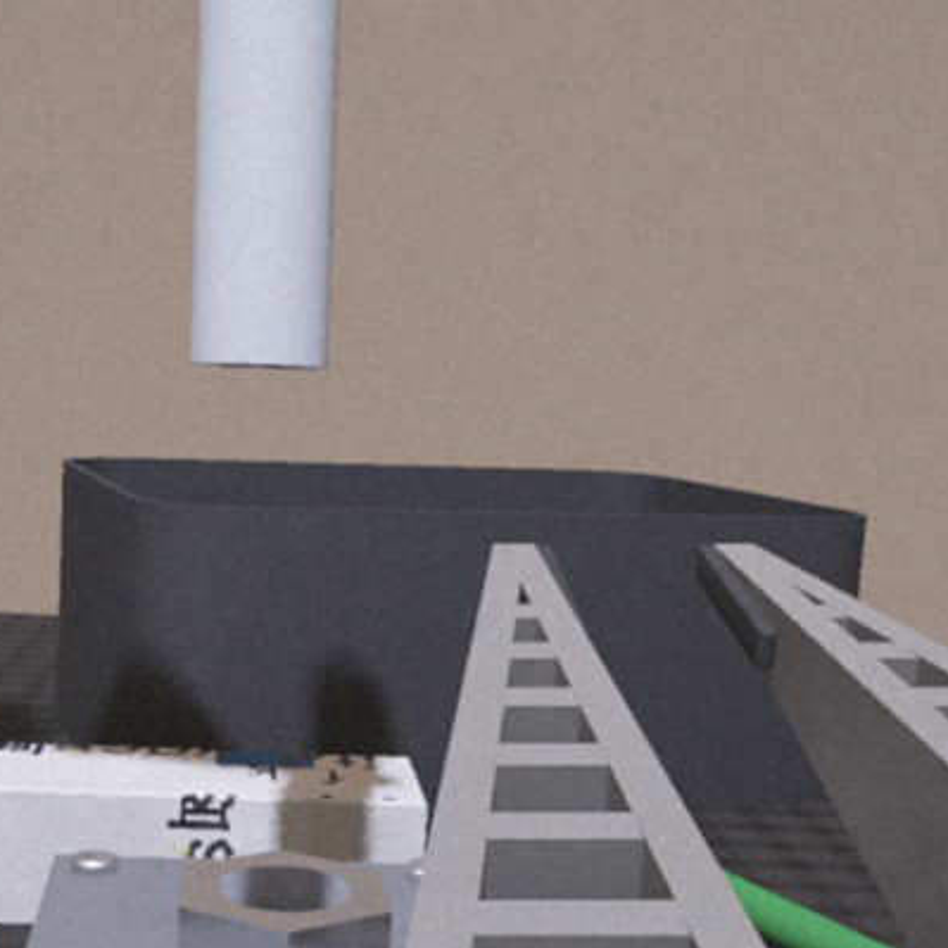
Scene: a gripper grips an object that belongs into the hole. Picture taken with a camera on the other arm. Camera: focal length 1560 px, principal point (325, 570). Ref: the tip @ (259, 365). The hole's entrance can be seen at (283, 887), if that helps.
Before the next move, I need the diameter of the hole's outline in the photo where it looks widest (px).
133
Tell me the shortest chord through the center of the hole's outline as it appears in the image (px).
46
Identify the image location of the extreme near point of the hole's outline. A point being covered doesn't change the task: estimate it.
(283, 912)
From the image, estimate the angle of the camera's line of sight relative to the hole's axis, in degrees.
70
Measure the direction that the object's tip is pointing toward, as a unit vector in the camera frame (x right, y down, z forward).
[-0.03, 1.00, 0.09]
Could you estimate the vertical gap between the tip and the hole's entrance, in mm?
56.4
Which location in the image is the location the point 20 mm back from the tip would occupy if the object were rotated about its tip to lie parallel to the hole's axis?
(268, 168)
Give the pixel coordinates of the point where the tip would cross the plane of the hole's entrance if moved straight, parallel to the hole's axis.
(235, 886)
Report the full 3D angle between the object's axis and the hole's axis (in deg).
3
